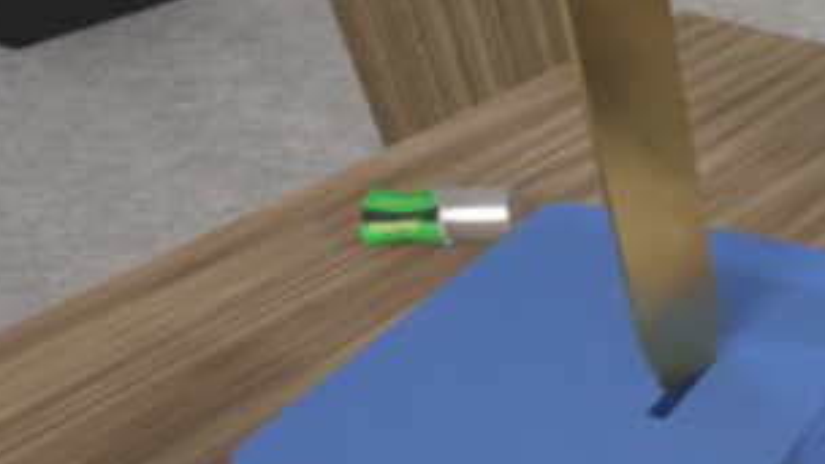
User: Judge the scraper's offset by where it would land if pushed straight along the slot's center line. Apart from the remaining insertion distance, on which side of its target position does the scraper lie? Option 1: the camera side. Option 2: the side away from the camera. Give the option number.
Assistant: 2
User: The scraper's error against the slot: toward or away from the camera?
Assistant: Away
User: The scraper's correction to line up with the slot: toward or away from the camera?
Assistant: Toward
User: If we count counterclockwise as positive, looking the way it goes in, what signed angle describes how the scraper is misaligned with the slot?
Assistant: -16.8°
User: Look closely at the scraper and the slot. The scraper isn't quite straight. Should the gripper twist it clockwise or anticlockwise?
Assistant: anticlockwise
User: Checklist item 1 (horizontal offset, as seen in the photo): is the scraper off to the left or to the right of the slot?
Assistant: Right
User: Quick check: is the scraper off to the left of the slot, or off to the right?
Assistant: It's off to the right.
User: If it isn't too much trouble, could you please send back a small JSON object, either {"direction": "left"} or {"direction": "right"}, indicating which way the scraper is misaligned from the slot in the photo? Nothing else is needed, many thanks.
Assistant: {"direction": "right"}
